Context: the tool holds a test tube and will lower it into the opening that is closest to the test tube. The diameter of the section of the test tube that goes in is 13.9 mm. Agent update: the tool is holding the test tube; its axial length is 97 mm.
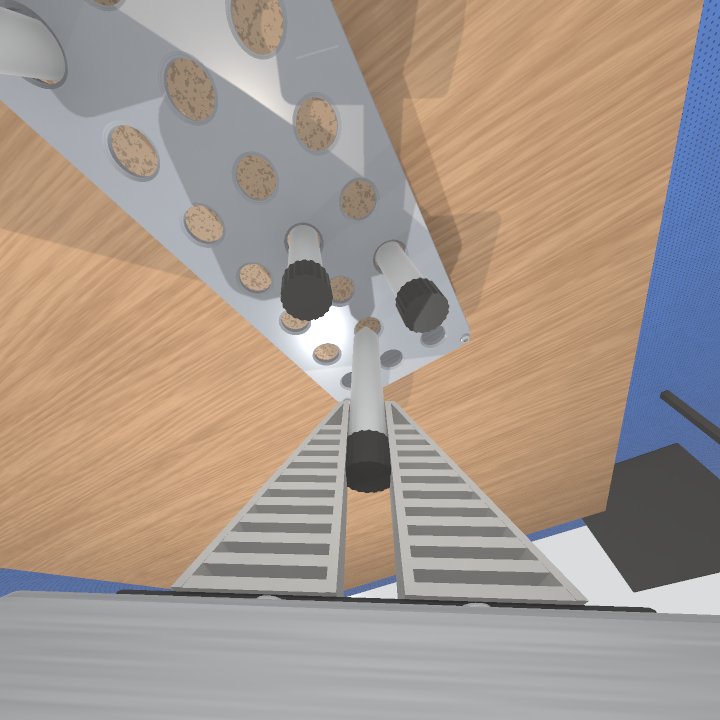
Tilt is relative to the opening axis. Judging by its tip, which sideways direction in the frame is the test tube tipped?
Right
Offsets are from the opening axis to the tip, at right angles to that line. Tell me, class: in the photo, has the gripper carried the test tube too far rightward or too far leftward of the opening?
It has carried it too far leftward.
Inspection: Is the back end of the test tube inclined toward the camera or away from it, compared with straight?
The back end is inclined 9° toward the camera.
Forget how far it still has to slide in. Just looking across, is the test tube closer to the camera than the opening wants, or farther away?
closer
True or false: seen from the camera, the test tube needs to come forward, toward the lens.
False
